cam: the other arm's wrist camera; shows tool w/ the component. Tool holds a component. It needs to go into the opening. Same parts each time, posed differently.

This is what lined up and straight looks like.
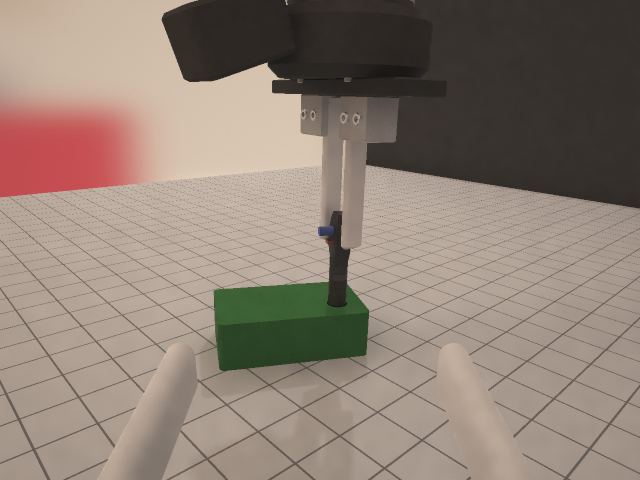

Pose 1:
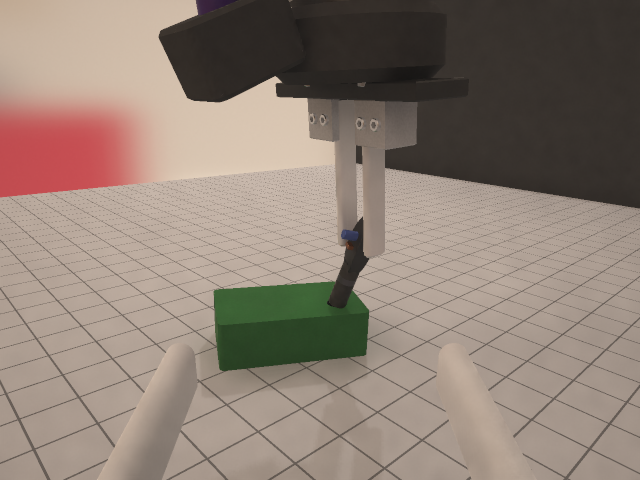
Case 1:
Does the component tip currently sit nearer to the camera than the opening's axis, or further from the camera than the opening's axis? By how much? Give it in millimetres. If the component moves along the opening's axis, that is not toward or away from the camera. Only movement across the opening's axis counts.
3.1 mm nearer
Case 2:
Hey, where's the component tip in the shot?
[337, 302]

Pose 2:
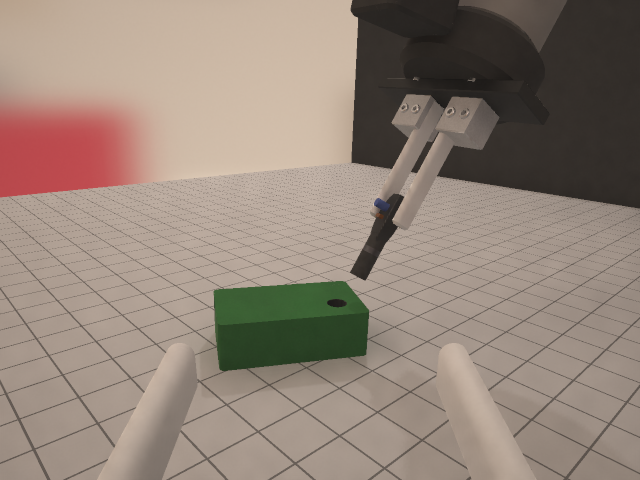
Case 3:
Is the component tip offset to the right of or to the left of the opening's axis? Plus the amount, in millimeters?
9.1 mm right
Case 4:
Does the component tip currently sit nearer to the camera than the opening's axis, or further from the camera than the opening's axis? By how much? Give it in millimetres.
7.0 mm further
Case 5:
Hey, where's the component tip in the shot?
[357, 276]
